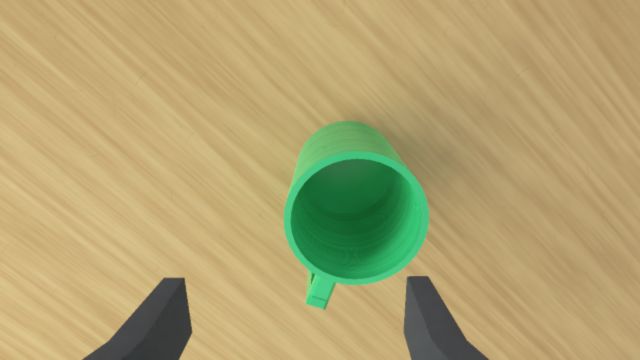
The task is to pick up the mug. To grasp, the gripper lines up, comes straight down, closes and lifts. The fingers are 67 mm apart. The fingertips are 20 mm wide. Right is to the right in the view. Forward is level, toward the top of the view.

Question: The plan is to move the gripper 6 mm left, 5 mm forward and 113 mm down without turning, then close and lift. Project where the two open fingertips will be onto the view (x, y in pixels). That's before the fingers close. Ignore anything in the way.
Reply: (244, 179) and (357, 178)

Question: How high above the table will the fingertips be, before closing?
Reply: 48 mm

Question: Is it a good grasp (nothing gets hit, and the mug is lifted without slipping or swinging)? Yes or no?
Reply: Yes
